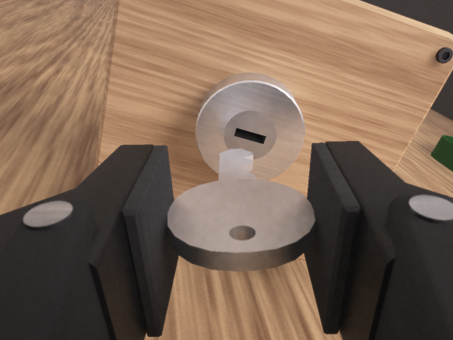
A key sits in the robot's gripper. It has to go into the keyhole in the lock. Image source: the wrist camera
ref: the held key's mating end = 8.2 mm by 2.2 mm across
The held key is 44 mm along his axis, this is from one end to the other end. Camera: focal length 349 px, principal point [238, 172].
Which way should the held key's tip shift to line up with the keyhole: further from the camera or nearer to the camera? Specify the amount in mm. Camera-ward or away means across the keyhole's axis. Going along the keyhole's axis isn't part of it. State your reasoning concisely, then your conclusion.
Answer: Tip at [236, 152], keyhole at [250, 136]
Gap along the axis ≈ 6.7 mm
Pushed straight in, it lands at [236, 142]
Its miss has a component of 5.7 px further from the camera
Scale that way ≈ 3.43 px/mm
Offset = 5.7 / 3.43 = 1.7 mm
So: nearer, 1.7 mm

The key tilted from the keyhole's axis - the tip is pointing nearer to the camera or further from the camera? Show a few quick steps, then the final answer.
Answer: If it were straight, the key would be seen about 25° from end-on
It's seen about 20° from end-on
Its tail end leans 25 - 20 = 5° nearer to the camera, so its tip points further from the camera
So: further

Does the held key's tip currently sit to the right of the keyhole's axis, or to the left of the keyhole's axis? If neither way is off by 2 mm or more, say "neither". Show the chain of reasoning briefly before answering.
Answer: Tip at [236, 152], keyhole at [250, 136]
Gap along the axis ≈ 6.7 mm
Pushed straight in, it lands at [236, 142]
Its miss has a component of 14.0 px to the left
Scale that way ≈ 3.7 px/mm
Offset = 14.0 / 3.7 = 3.8 mm
So: left

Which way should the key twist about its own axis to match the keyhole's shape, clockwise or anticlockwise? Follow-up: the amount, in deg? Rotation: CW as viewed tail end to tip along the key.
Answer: clockwise, 18°

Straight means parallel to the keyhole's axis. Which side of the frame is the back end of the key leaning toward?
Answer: Right

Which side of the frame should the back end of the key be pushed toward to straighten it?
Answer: Left

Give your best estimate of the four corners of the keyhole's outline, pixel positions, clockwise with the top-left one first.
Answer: [236, 127], [266, 136], [263, 144], [233, 135]

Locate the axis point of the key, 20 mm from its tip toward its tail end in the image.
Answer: [238, 186]

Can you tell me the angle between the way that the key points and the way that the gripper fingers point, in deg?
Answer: 5°

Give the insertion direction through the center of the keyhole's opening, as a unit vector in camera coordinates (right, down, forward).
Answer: [0.00, -0.47, 0.88]
